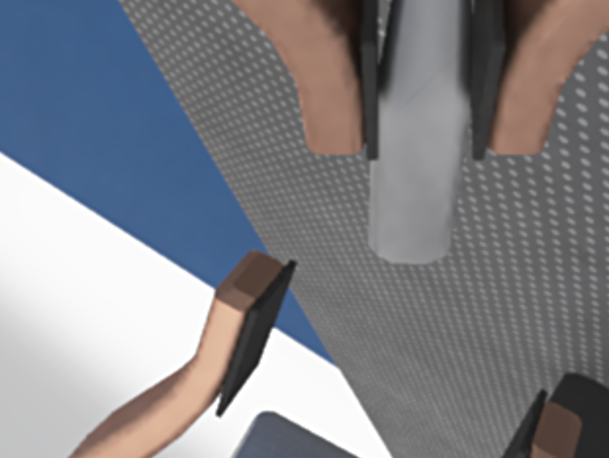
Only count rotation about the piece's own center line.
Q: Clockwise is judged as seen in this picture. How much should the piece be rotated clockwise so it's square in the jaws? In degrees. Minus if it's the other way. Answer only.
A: -3
